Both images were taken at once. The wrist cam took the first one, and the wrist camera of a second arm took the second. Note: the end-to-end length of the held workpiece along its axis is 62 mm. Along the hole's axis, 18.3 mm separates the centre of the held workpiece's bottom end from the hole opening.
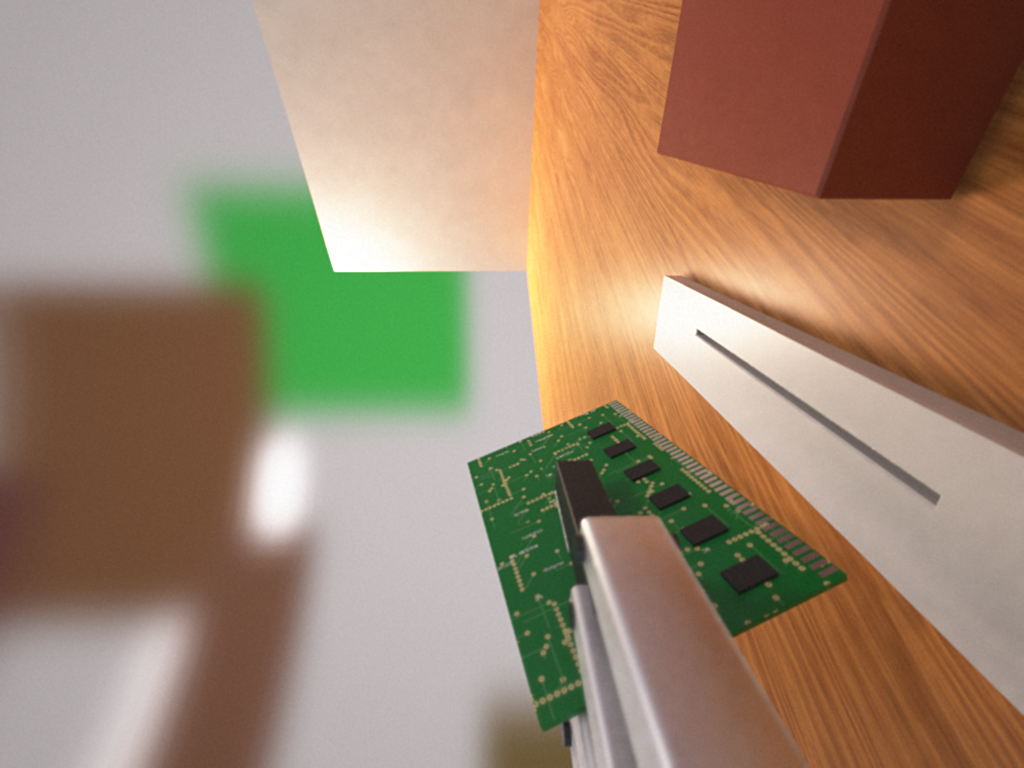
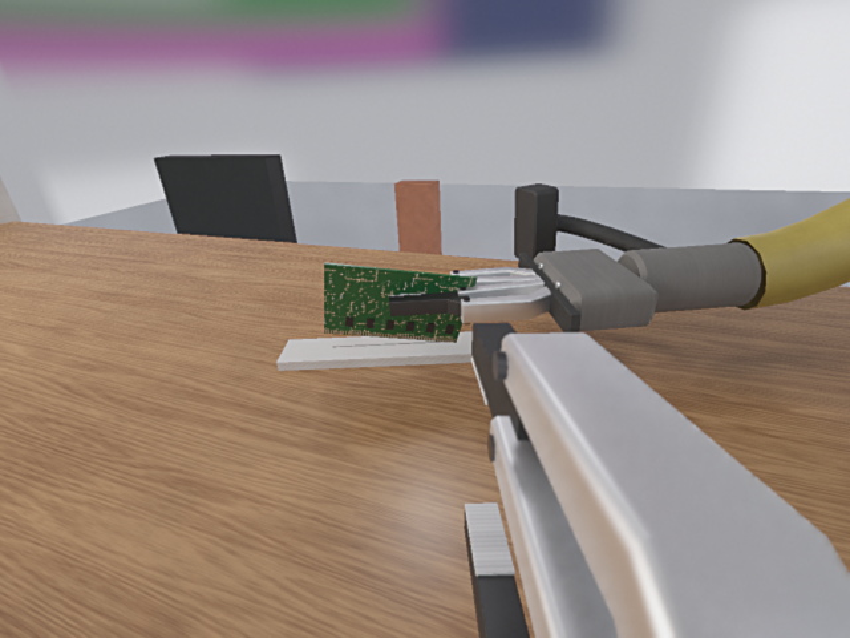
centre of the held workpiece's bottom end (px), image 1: [691, 458]
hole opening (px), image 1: [771, 385]
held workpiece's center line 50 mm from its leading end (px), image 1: [531, 529]
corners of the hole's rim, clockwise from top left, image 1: [698, 330], [928, 488], [923, 499], [697, 336]
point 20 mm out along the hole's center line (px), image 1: [698, 385]
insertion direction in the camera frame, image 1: [1.00, -0.01, 0.03]
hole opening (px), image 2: [394, 343]
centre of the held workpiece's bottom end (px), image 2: [391, 337]
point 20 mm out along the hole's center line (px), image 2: [392, 321]
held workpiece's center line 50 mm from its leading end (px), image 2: [400, 285]
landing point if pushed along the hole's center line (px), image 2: [393, 359]
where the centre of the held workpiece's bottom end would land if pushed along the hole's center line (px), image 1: [754, 457]

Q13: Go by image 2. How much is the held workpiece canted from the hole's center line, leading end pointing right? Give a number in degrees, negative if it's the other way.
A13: -10

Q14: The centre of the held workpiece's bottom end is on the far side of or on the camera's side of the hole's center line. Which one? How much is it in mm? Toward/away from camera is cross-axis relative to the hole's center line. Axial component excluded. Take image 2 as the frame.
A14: camera's side, 22.4 mm

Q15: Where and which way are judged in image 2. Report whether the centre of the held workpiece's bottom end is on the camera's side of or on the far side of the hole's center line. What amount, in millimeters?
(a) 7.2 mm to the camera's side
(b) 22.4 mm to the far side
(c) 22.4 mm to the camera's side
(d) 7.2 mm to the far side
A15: c

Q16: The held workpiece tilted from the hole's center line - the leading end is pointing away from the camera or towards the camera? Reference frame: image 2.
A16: away

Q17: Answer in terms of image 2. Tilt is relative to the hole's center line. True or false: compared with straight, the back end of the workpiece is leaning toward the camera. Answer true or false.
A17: true

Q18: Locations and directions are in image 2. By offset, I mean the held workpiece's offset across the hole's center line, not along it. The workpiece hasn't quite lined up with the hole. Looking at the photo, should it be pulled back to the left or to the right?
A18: It should be pulled back to the right.

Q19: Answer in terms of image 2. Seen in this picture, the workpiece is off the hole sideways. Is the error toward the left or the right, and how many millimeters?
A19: Toward the left, 1.4 mm

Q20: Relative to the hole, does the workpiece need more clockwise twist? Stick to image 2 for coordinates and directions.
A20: Yes.
